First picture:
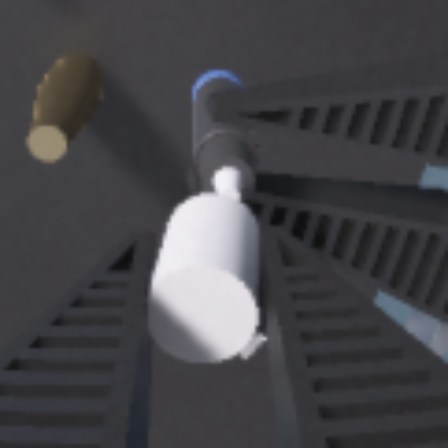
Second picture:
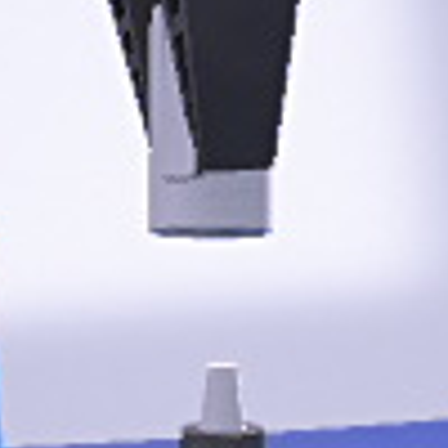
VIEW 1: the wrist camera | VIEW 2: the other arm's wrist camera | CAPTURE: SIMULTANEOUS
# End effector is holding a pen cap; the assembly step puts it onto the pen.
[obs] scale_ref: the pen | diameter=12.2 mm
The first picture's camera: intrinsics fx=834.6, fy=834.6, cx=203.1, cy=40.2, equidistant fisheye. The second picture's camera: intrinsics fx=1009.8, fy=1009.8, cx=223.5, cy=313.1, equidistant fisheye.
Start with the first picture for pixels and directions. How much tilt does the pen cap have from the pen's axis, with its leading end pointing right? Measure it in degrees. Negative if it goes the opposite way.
5

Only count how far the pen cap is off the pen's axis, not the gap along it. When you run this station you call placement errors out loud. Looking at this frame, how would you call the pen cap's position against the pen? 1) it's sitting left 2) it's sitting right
1

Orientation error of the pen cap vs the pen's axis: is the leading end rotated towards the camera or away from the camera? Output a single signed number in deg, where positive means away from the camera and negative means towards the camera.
2

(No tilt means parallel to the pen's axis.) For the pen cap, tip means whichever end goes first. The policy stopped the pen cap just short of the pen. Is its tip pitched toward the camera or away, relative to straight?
Its tip is pitched away from the camera.
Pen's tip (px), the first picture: (229, 196)
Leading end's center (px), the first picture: (213, 235)
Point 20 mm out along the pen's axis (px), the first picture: (234, 239)
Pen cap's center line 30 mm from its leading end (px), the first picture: (200, 315)
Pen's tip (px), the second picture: (222, 364)
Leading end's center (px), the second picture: (210, 234)
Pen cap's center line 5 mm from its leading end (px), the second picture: (210, 196)
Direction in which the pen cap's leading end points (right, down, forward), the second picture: [-0.01, 1.00, -0.01]
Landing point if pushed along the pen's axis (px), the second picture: (210, 361)
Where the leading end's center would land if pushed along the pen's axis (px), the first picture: (211, 200)
